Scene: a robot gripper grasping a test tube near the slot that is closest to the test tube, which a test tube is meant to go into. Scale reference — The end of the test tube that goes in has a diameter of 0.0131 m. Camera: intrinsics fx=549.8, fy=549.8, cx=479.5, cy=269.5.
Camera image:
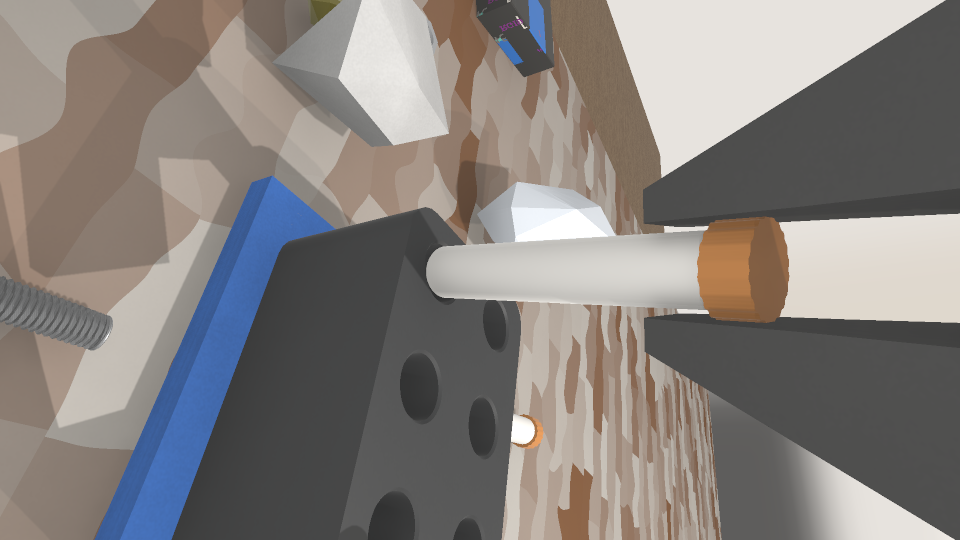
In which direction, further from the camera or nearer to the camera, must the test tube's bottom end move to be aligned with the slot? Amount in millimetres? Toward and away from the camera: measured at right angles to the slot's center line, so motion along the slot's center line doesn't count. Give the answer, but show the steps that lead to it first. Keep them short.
Leading end at (444, 272), slot at (443, 272)
Gap along the axis ≈ 2.3 mm
Pushed straight in, it lands at (437, 273)
Its miss has a component of 6.4 px nearer to the camera
Scale that way ≈ 2.03 px/mm
Offset = 6.4 / 2.03 = 3.2 mm
Final answer: further, 3.2 mm
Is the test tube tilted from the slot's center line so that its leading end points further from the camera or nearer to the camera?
further
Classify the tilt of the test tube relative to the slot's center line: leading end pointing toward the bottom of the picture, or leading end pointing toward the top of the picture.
up
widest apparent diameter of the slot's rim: 60 px
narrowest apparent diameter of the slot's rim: 31 px
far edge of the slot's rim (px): (458, 270)
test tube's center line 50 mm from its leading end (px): (612, 270)
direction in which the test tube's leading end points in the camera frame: [-0.68, 0.01, 0.73]
